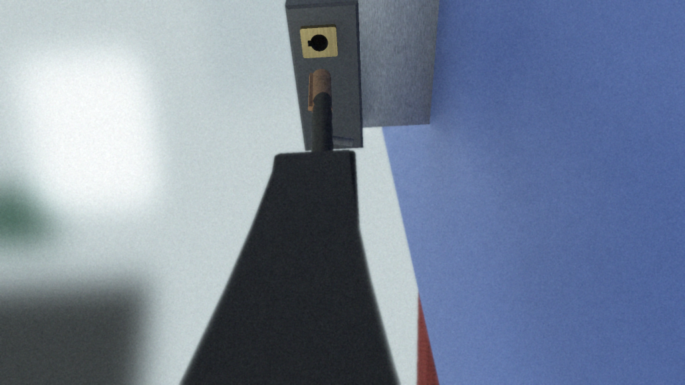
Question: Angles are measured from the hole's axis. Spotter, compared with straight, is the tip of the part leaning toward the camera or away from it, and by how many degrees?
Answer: Toward the camera, 3°
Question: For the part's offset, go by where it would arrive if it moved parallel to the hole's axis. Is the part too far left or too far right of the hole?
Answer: right
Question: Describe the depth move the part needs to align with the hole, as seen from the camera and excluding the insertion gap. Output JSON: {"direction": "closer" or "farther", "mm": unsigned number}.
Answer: {"direction": "farther", "mm": 4.5}
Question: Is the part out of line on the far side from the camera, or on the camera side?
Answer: On the camera side, 4.5 mm.
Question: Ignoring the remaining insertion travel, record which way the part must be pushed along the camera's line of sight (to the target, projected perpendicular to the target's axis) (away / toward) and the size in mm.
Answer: Away, 4.5 mm
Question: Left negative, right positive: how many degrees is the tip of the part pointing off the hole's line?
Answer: -2°
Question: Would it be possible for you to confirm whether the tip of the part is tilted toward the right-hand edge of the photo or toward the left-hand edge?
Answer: It is tilted toward the left-hand edge.
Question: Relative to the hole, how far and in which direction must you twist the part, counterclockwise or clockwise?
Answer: Twist it 15° counterclockwise.
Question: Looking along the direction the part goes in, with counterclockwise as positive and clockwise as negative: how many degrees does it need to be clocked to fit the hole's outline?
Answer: 15°
